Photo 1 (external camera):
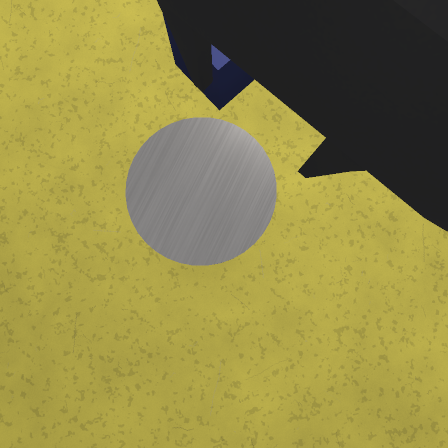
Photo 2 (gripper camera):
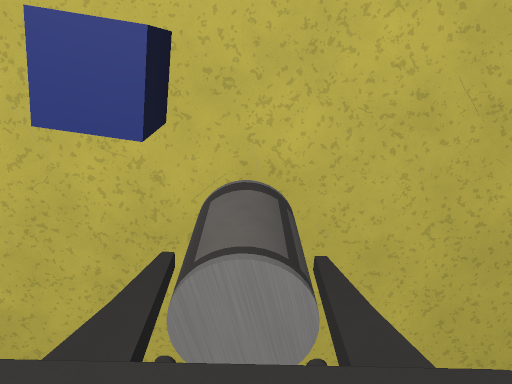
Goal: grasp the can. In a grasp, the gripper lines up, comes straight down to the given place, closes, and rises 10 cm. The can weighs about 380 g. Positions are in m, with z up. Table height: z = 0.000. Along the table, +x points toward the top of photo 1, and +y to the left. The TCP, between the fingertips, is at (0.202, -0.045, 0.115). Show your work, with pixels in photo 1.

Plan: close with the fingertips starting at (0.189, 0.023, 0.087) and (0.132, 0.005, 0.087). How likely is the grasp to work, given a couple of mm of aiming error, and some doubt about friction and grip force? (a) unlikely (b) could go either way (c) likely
Open fingertips: (129, 169) and (158, 270)
Their height above the table: 0.087 m
Way in: clear.
The fingers overlap it by 0.023 m from their tips.
They meet a corner or a slope.
That's too steep for friction to hold.
Answer: a
